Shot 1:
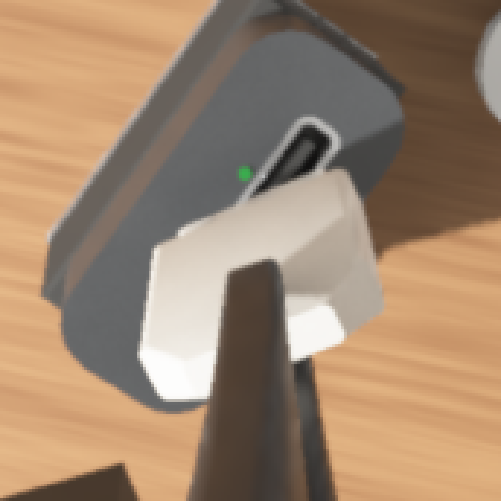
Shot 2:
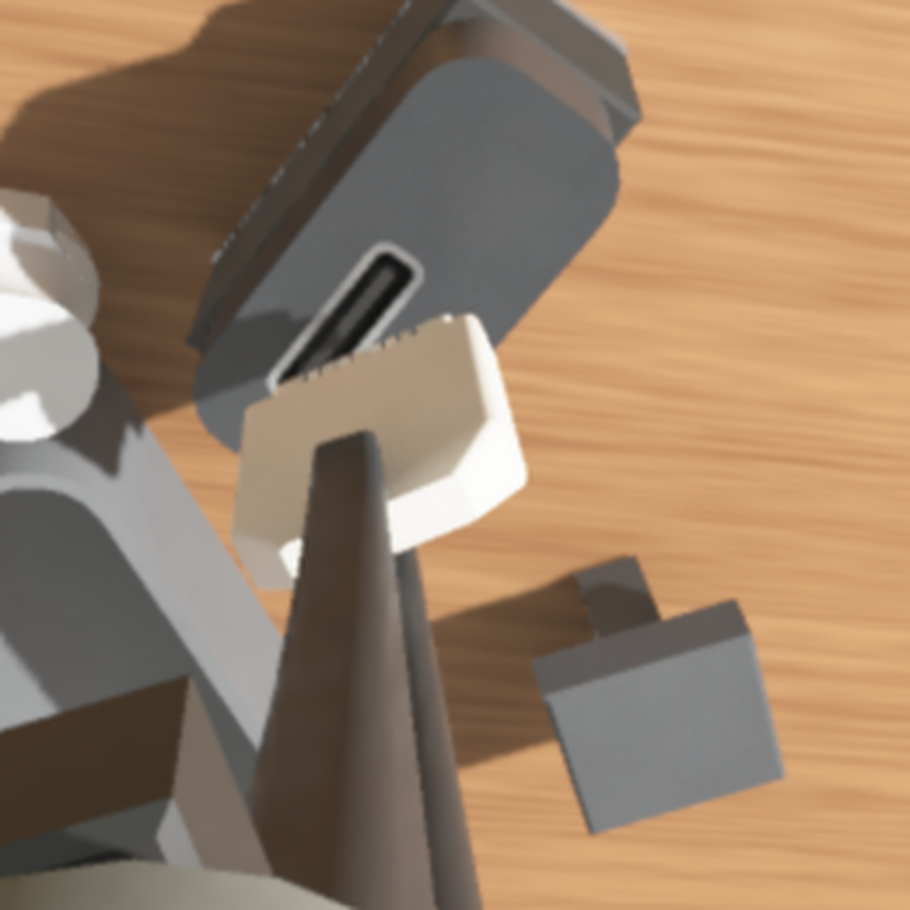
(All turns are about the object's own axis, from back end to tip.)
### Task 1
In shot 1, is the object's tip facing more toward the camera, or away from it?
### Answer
Away

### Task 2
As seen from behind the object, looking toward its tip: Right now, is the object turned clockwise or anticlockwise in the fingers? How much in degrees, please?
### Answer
Anticlockwise, 6°

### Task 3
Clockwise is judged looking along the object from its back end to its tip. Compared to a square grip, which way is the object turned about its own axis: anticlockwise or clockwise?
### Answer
Anticlockwise
